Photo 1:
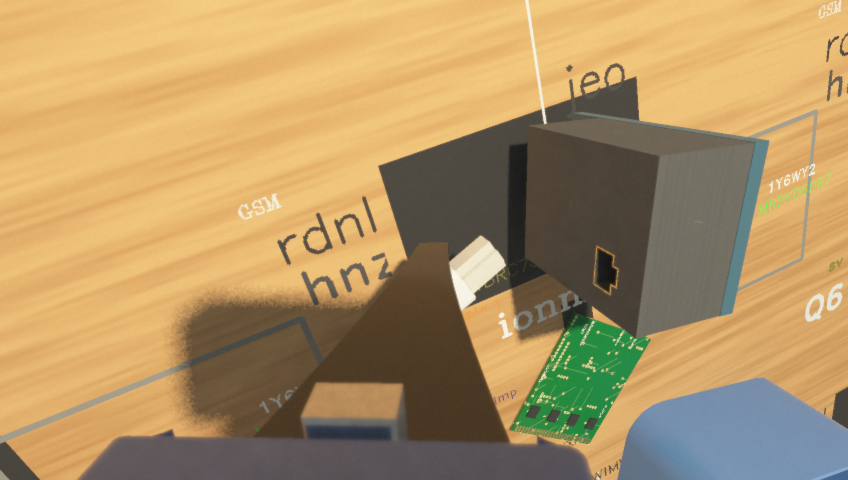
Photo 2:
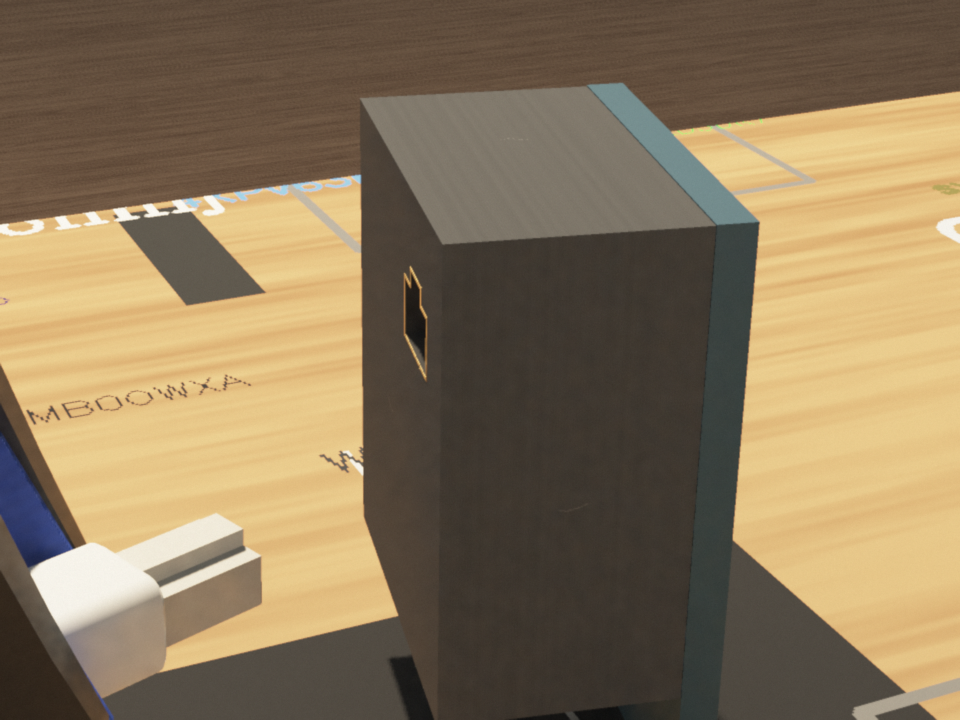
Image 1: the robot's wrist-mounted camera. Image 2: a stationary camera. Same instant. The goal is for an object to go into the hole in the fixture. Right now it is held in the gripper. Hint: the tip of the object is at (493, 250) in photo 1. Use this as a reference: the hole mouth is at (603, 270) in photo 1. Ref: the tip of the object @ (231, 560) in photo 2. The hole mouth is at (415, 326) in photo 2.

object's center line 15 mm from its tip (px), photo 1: (460, 278)
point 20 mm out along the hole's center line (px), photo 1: (544, 282)
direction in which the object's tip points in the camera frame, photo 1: [0.76, -0.64, 0.06]
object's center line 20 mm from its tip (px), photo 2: (92, 620)
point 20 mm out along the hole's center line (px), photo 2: (242, 339)
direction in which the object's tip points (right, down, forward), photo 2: [0.70, -0.27, 0.66]
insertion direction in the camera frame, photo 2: [0.97, -0.08, 0.21]
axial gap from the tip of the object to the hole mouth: 22 mm
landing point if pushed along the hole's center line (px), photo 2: (415, 542)
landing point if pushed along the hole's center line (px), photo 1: (550, 239)
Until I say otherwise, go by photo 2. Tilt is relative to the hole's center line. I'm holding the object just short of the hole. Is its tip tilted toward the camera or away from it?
Away from the camera.
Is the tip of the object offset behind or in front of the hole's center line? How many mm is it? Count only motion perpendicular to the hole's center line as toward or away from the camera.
behind, 13 mm
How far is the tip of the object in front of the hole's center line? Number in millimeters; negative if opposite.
-13
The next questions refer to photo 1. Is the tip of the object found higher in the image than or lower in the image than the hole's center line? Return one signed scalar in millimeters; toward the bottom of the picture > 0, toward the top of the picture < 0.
-13
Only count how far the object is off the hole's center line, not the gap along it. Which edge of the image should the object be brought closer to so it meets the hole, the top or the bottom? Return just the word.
bottom
